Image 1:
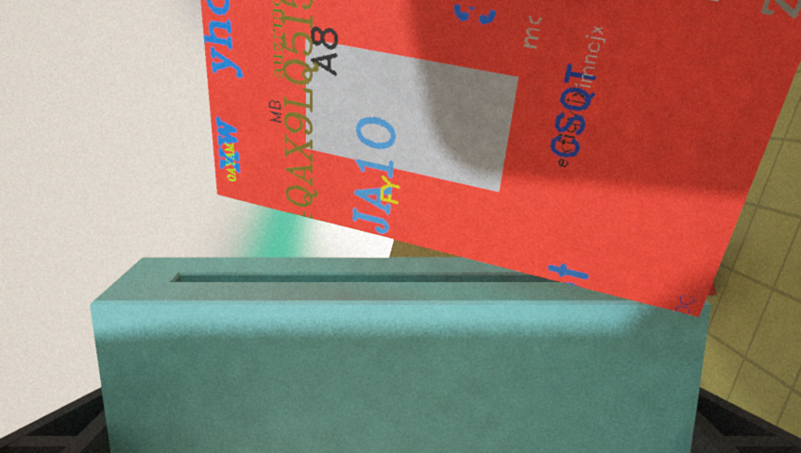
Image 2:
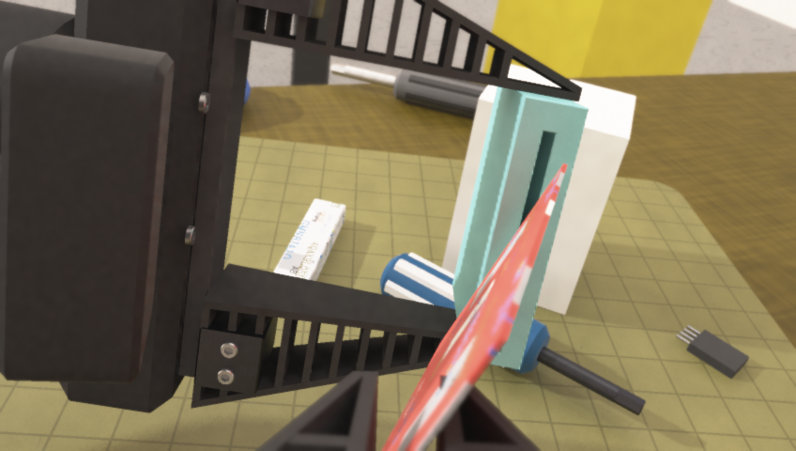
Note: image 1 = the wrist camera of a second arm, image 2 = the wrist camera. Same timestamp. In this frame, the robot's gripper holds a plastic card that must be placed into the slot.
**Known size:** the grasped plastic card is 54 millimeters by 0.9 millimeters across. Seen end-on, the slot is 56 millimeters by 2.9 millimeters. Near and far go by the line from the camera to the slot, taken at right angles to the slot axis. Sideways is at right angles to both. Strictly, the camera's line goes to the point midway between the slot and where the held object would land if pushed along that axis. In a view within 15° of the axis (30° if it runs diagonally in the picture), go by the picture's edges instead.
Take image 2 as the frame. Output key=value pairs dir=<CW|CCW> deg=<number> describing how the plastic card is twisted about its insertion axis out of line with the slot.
dir=CW deg=19

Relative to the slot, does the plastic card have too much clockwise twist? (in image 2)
Yes.

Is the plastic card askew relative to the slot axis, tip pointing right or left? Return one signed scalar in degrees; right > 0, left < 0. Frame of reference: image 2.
+15

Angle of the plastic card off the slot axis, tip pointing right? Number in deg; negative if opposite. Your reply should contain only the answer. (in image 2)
+15
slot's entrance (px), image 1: [413, 277]
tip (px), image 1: [436, 249]
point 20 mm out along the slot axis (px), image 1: [414, 106]
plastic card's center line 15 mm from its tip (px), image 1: [452, 120]
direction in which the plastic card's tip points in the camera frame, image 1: [-0.07, 0.85, 0.53]
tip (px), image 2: [499, 259]
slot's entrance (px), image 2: [520, 247]
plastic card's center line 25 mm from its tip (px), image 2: [479, 301]
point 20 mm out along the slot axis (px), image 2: [534, 276]
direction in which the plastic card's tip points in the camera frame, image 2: [0.30, -0.28, 0.91]
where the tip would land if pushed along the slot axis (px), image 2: [497, 252]
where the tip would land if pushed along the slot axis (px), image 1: [435, 293]

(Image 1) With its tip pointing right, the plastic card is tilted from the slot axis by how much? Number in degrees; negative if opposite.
-5

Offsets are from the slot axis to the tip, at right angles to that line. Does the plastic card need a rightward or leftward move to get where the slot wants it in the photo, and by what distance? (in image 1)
Leftward, 3 mm

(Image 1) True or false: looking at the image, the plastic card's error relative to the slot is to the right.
True
